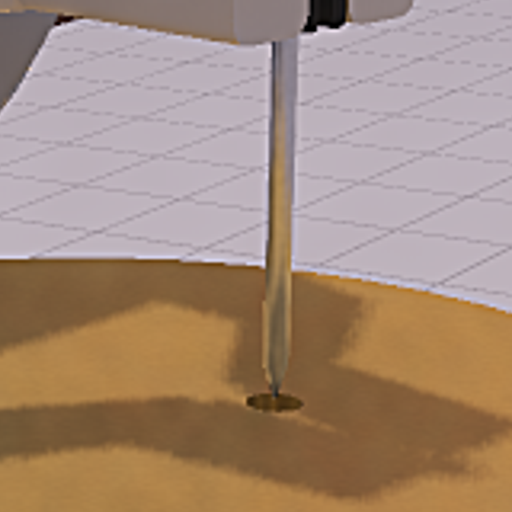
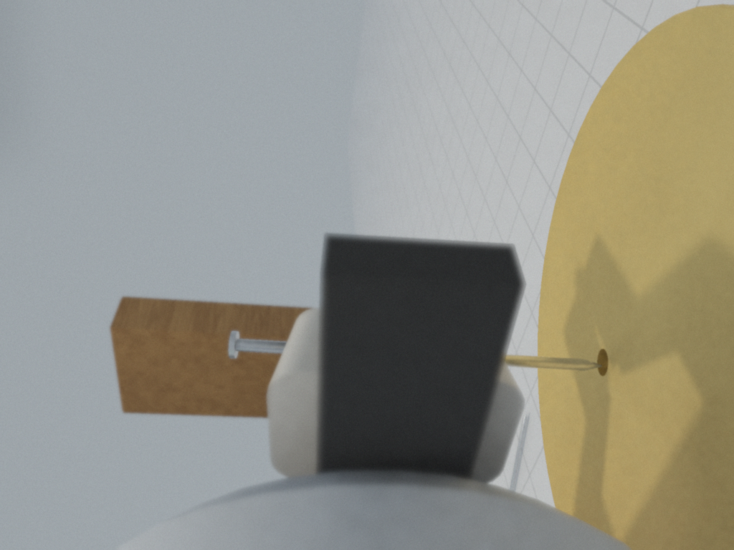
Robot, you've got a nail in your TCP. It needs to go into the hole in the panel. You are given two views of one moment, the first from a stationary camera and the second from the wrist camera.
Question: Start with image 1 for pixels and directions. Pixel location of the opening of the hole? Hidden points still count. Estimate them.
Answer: (274, 402)
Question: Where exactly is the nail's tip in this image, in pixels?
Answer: (274, 398)
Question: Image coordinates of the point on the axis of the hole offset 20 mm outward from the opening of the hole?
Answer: (281, 169)
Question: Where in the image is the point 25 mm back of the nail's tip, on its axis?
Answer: (283, 103)
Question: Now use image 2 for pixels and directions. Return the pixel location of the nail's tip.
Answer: (601, 365)
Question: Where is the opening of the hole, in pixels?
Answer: (602, 362)
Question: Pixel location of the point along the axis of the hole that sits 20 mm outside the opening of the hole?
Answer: (492, 356)
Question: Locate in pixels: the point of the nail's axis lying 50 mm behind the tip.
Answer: (323, 349)
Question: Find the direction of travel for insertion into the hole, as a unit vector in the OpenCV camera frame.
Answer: [1.00, 0.06, 0.04]
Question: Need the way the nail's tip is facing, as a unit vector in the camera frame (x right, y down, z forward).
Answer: [1.00, 0.06, 0.04]
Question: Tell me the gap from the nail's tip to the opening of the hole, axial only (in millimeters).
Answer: 0 mm
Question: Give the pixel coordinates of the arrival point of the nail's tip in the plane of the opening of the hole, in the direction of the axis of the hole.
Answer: (602, 365)
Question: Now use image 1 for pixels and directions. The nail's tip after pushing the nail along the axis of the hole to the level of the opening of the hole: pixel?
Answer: (274, 400)
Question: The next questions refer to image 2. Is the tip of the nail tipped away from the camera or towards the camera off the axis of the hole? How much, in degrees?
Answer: 0 deg
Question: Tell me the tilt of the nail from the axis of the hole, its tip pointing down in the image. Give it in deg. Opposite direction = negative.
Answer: 0
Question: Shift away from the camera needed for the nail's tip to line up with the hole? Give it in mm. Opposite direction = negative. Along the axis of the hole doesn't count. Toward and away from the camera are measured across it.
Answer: 0
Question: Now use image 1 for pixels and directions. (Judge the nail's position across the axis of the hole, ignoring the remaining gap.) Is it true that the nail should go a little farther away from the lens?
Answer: No
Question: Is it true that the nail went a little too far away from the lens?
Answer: Yes
